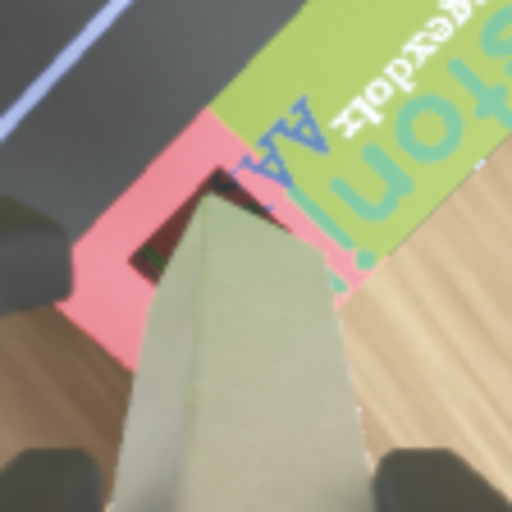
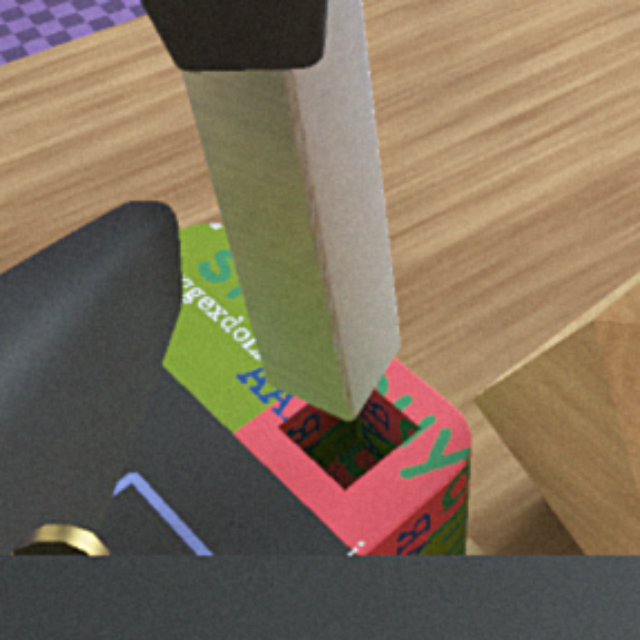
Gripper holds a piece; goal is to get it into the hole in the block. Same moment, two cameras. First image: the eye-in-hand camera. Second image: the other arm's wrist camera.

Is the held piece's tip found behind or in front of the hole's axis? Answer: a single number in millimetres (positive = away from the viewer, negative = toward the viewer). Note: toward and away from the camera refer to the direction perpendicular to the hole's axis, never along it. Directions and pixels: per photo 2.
0.6

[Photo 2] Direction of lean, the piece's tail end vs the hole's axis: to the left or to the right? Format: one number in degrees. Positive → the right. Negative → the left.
-3.7

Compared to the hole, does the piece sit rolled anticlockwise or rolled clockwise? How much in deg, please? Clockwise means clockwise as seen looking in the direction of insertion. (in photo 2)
Anticlockwise, 17.1°

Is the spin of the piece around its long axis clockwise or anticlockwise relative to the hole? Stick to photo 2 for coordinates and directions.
Anticlockwise

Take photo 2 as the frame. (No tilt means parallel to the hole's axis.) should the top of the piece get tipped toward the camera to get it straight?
no

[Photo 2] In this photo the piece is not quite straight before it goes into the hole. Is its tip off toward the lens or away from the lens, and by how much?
Away from the lens, 5.2°

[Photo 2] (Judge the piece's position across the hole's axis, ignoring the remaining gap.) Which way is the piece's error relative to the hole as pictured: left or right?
Left

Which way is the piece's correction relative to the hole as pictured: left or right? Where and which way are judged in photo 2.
Right
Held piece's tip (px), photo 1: [236, 282]
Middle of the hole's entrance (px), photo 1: [220, 257]
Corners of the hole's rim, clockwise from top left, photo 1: [219, 163], [315, 254], [222, 348], [124, 261]
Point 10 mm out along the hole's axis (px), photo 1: [228, 282]
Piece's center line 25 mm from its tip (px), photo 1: [236, 345]
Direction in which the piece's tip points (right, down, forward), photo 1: [0.00, -0.30, 0.95]
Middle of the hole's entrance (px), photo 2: [349, 427]
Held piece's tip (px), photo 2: [333, 362]
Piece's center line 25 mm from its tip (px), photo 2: [313, 255]
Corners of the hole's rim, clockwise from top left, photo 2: [276, 427], [352, 369], [421, 428], [344, 491]
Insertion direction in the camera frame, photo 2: [0.00, 0.75, 0.66]
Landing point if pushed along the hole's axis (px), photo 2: [338, 425]
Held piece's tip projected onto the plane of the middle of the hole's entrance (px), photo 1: [223, 244]
